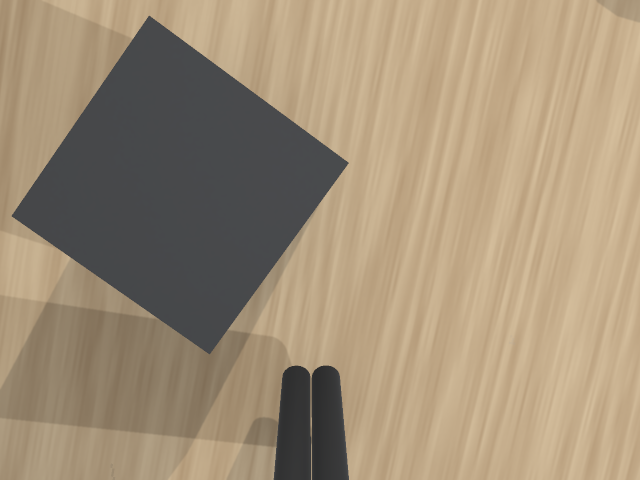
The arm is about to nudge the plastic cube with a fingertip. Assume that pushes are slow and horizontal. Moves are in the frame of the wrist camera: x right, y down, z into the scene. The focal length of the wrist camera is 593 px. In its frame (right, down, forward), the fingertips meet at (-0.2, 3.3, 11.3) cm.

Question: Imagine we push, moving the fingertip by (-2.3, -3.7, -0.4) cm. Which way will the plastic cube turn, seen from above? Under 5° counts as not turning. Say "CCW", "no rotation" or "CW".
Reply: CW
